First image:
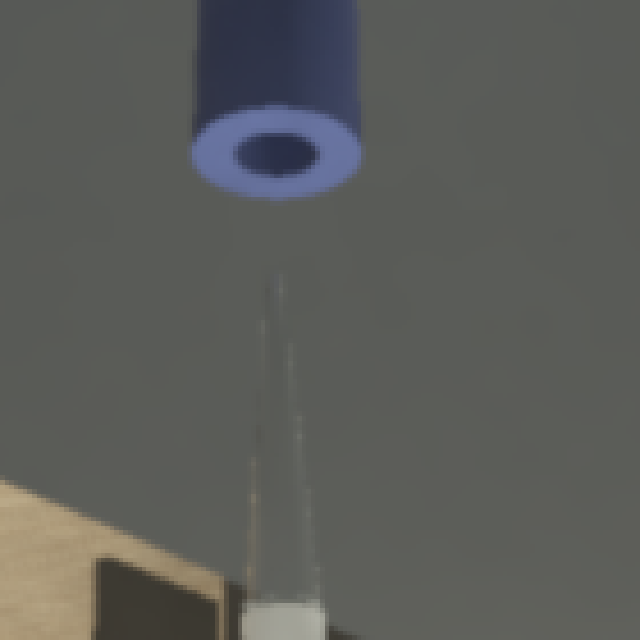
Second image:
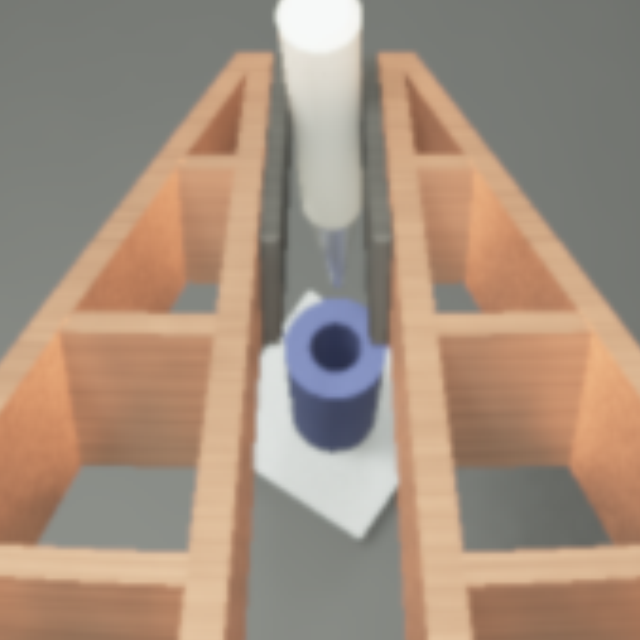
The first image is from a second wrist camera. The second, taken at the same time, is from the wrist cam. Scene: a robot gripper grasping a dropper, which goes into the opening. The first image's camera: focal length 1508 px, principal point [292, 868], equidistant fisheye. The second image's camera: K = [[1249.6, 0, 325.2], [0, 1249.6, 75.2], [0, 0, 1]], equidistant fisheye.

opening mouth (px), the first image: [276, 155]
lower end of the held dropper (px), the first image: [273, 277]
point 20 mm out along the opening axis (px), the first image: [275, 324]
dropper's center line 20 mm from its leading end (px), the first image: [278, 448]
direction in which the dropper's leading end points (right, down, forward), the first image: [-0.03, -0.99, 0.15]
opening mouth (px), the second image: [335, 347]
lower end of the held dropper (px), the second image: [337, 283]
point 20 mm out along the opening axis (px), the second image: [336, 310]
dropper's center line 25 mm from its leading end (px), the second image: [334, 232]
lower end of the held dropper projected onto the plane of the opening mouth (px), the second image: [337, 303]
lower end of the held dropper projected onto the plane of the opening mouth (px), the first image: [274, 193]
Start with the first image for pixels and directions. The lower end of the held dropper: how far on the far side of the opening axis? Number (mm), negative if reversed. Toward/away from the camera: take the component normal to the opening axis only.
7.6
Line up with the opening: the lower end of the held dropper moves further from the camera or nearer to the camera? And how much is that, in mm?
nearer, 7.6 mm
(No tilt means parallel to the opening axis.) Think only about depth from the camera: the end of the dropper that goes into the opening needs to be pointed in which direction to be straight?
Toward the camera
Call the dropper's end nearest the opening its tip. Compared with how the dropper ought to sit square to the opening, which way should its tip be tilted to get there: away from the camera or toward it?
Toward it
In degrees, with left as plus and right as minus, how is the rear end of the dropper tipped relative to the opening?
-2°
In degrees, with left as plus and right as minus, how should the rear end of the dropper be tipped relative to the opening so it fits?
+2°
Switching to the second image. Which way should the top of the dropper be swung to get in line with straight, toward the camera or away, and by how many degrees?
Away from the camera, 3°
